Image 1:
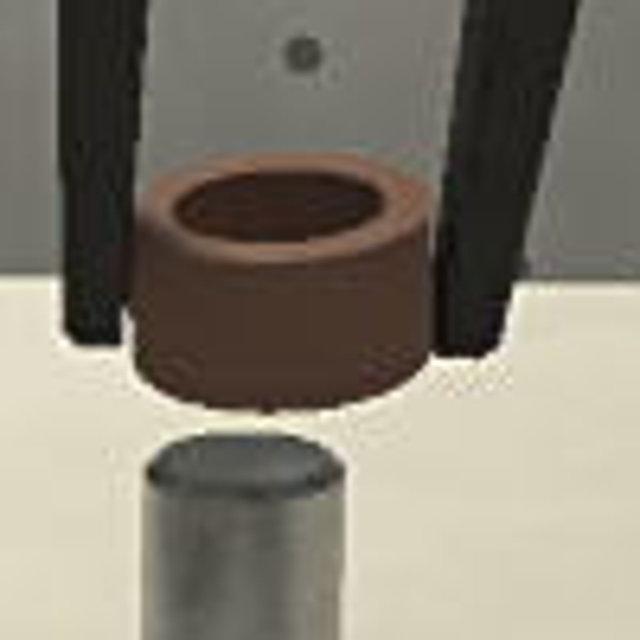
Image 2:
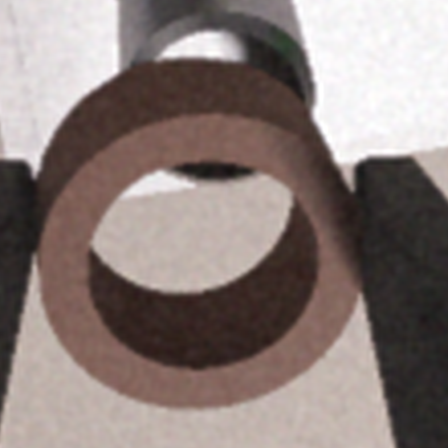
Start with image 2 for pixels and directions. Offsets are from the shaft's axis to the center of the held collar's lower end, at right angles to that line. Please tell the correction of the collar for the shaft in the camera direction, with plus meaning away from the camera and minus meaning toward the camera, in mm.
-4.3 mm

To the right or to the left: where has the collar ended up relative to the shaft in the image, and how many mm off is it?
To the left, 4.4 mm

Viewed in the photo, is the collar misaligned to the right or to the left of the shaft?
Left

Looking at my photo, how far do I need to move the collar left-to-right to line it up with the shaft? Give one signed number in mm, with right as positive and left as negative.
+4.4 mm

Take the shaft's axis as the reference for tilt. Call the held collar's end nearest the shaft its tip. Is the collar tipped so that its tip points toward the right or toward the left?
Its tip points toward the left.

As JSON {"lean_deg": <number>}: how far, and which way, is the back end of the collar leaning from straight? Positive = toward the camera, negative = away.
{"lean_deg": 6.7}

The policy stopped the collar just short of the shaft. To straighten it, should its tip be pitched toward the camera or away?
Its tip should be pitched toward the camera.

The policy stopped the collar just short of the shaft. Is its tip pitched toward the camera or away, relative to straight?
Its tip is pitched away from the camera.
